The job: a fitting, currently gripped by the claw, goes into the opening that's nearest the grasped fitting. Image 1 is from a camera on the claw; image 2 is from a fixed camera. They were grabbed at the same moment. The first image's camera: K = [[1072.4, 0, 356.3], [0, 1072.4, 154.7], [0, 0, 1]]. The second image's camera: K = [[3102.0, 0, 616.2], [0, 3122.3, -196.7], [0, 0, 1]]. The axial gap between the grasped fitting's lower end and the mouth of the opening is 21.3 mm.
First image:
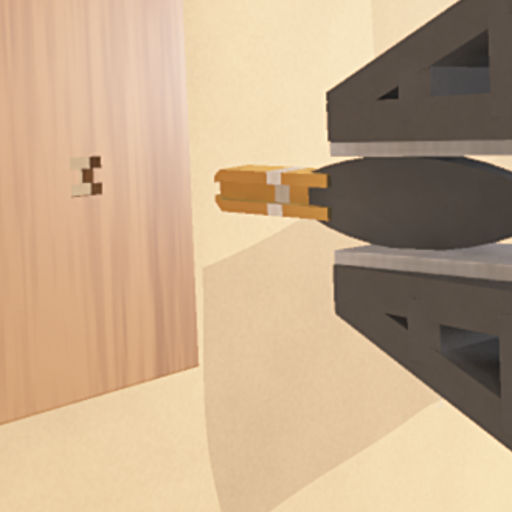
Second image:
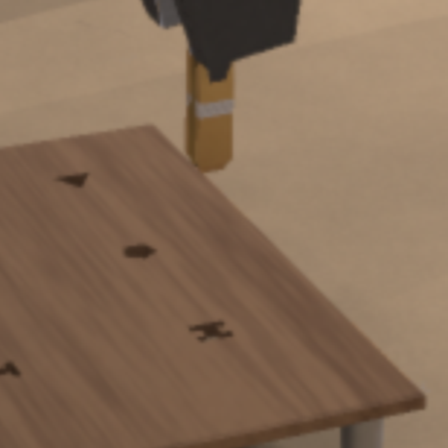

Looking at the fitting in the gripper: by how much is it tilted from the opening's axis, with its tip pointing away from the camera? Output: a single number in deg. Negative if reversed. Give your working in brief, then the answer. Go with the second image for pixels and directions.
Tip at (208, 167)
10 mm back along its center line: (209, 87)
If it were straight, that would be at (208, 86)
The difference has a component of 1.4 px nearer to the camera
At about 3.19 px/mm, that's 1.4 / 3.19 = 0.4 mm
Its tail end leans asin(0.4 / 10) = 2° that way, so its tip points further from the camera
Answer: 2
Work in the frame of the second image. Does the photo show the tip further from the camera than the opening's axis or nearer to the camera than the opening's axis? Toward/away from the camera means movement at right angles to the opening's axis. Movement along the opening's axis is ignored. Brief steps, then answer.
The second image: tip at (208, 167), opening at (211, 331)
The first image: tip at (223, 187), opening at (86, 176)
Let g be the gap along the axis, d the offset away from the second image's camera, and s the offset to the right in the second image
s ≈ -0.4 mm
In the second image it looks 18.7 mm out along the axis: 0.9 g + 0.43 d = 18.7
In the first image it looks 1.1 mm across the axis (down is positive): -0.95 d + 0.3 s = 1.1
Solving: g = 21.4 mm, d = -1.3 mm
Answer: Nearer
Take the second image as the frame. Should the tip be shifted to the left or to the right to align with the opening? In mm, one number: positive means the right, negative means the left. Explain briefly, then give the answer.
Tip at (208, 167), opening at (211, 331)
Gap along the axis ≈ 21.3 mm
Pushed straight in, it lands at (207, 336)
Its miss has a component of 3.2 px to the left
Scale that way ≈ 8.54 px/mm
Offset = 3.2 / 8.54 = 0.4 mm
Answer: 0.4
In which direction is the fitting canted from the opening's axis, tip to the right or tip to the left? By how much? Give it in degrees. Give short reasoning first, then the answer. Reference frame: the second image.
Tip at (208, 167)
10 mm back along its center line: (209, 87)
If it were straight, that would be at (208, 86)
The difference has a component of 1.6 px to the right
At about 8.76 px/mm, that's 1.6 / 8.76 = 0.2 mm
Its tail end leans asin(0.2 / 10) = 1° that way, so its tip points to the left
Answer: Left, 1 degree
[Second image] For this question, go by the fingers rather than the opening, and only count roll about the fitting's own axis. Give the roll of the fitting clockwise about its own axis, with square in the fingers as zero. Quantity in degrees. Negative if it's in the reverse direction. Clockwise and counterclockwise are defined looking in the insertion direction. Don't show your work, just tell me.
-3
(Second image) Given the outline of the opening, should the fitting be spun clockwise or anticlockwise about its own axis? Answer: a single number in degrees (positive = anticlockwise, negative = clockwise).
-3
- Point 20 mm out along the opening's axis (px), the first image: (219, 176)
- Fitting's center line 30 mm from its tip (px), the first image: (494, 205)
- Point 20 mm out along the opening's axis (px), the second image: (211, 173)
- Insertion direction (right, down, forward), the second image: [-0.04, 0.96, 0.28]
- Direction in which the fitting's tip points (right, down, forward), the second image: [-0.06, 0.95, 0.31]
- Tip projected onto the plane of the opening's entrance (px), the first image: (81, 186)
